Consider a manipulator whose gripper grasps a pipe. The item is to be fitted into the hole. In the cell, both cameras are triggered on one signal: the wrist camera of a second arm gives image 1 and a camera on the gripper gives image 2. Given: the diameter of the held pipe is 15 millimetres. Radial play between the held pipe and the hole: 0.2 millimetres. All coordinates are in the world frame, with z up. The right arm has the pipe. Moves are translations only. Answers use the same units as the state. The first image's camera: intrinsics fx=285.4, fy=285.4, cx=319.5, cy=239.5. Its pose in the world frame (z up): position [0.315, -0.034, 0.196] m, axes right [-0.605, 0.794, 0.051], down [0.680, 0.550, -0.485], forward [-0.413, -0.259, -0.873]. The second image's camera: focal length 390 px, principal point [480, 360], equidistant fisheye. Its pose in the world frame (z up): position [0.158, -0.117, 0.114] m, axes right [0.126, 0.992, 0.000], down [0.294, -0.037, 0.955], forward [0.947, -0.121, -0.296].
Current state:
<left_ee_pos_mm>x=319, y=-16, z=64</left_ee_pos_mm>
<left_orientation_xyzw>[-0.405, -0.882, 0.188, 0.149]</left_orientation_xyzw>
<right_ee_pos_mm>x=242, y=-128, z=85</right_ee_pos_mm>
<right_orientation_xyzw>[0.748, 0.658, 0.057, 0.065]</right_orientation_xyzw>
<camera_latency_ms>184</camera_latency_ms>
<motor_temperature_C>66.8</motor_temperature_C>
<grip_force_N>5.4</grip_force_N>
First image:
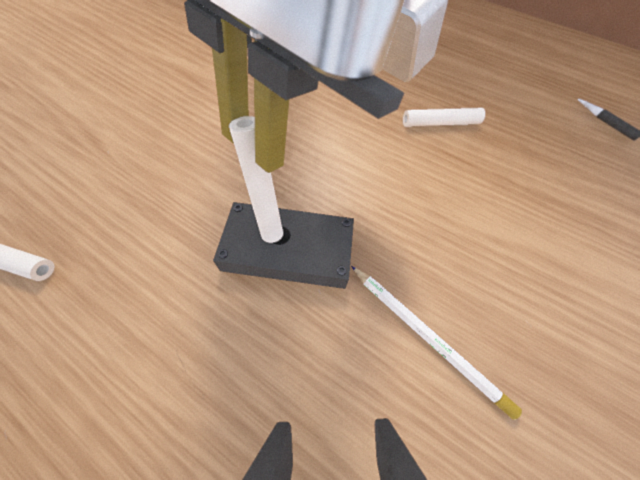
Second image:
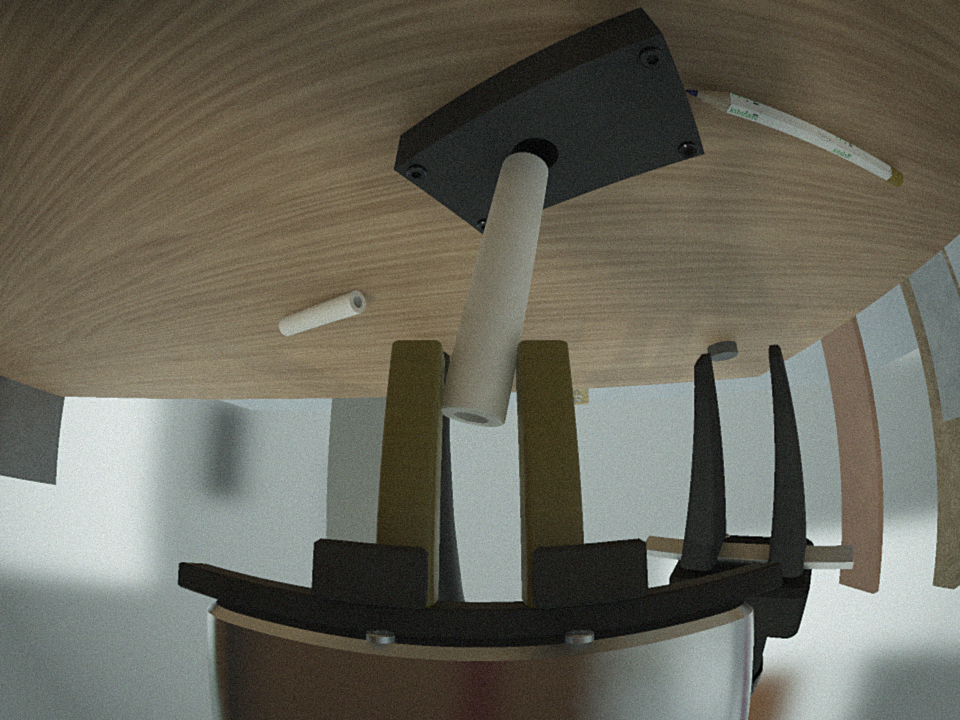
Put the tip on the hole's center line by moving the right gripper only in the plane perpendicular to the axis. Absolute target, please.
x=238, y=-125, z=85
